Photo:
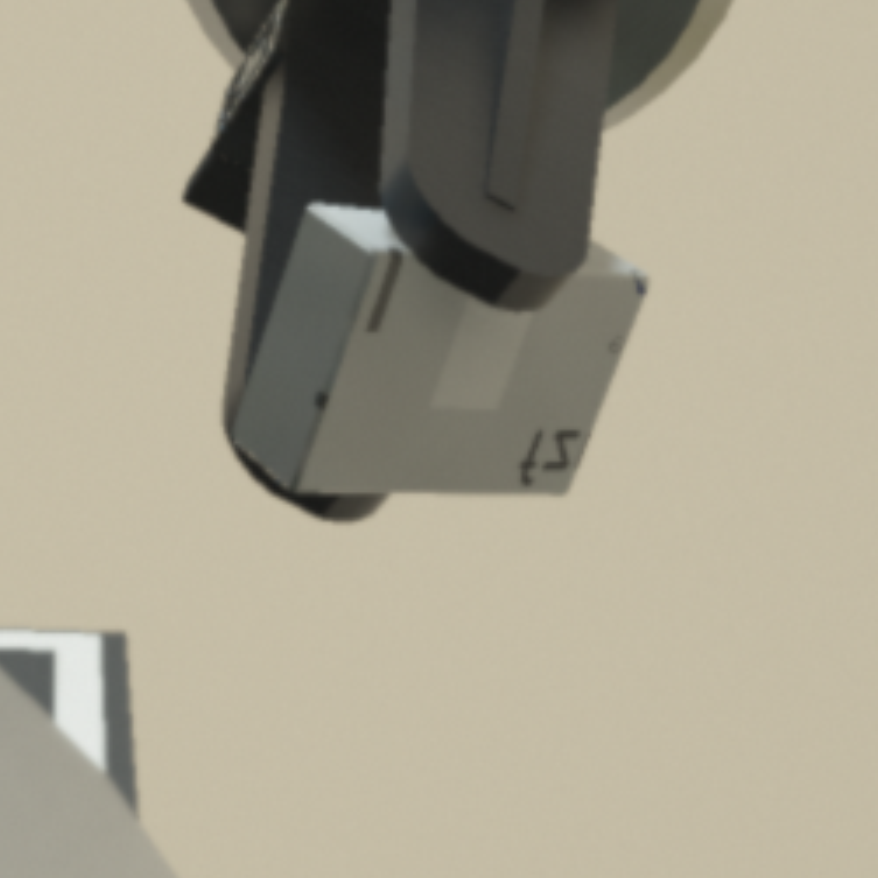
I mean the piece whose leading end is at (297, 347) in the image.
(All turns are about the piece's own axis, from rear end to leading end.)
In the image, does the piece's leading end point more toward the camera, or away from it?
Toward
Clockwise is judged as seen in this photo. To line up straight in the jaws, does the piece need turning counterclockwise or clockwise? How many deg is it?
23 degrees clockwise
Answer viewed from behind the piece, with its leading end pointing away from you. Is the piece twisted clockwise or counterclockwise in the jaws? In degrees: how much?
23 degrees clockwise
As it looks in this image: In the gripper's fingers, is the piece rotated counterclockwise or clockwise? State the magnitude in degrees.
23 degrees counterclockwise
